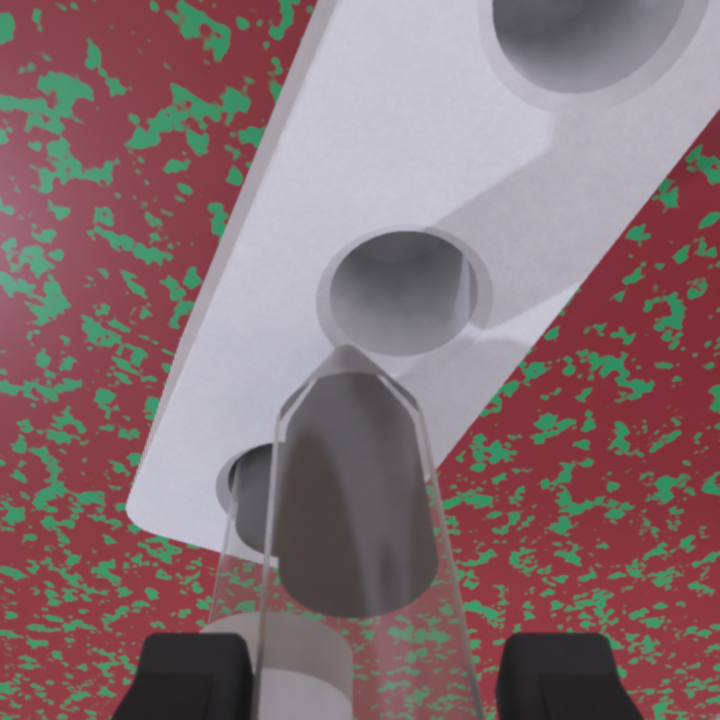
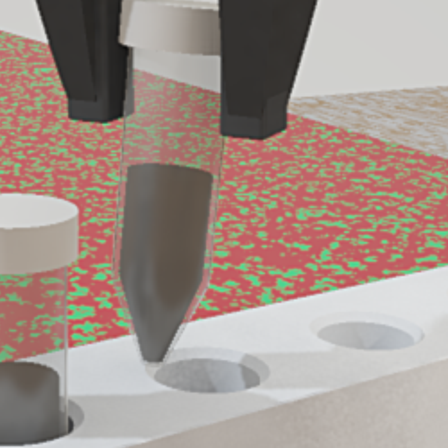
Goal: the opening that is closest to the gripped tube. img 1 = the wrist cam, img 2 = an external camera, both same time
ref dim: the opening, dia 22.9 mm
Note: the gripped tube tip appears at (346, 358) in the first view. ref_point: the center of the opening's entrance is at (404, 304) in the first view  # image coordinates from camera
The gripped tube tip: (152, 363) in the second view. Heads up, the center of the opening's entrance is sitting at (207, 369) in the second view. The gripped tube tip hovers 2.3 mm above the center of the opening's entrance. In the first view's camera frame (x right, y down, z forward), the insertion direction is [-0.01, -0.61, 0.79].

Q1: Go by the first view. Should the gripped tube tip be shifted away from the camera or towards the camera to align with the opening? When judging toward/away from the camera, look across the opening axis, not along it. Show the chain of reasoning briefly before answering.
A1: The first view: tip at (346, 358), opening at (404, 304)
The second view: tip at (152, 363), opening at (207, 369)
Let g be the gap along the axis, d the offset away from the first view's camera, and s the offset to the right in the first view
s ≈ -9.3 mm
In the first view it looks 7.3 mm out along the axis: 0.55 g + 0.83 d + 0.06 s = 7.3
In the second view it looks 0.8 mm out along the axis: 0.93 g - 0.34 d - 0.15 s = 0.8
Solving: g = 2.3 mm, d = 8.0 mm
So: Towards
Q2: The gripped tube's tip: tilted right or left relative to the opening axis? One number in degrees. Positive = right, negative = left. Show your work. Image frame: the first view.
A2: Tip at (346, 358)
50 mm back along its center line: (362, 643)
If it were straight, that would be at (341, 663)
The difference has a component of 22.6 px right
At about 10.11 px/mm, that's 22.6 / 10.11 = 2.2 mm
Its back end leans asin(2.2 / 50) = 3° that way, so its tip points left
So: -3
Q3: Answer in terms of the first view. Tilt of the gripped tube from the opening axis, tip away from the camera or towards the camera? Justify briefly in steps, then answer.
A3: If it were straight, the gripped tube would be seen about 38° from end-on
It's seen about 34° from end-on
Its back end leans 38 - 34 = 4° towards the camera, so its tip points away from the camera
So: Away
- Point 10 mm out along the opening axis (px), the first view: (408, 344)
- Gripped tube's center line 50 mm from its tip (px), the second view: (174, 126)
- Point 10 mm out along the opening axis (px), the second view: (209, 325)
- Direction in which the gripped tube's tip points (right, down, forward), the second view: [-0.09, 0.95, 0.31]
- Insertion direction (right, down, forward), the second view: [-0.03, 0.94, 0.35]
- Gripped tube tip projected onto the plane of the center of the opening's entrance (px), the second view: (152, 373)
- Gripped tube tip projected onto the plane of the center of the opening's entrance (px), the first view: (346, 349)
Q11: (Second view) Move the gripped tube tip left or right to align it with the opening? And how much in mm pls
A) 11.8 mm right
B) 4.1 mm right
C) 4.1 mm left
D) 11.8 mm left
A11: A
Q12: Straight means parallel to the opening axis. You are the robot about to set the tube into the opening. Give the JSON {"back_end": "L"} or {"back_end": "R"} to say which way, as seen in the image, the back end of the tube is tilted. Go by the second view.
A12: {"back_end": "R"}
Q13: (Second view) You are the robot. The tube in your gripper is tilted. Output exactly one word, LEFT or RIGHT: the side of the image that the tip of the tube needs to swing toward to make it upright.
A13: RIGHT
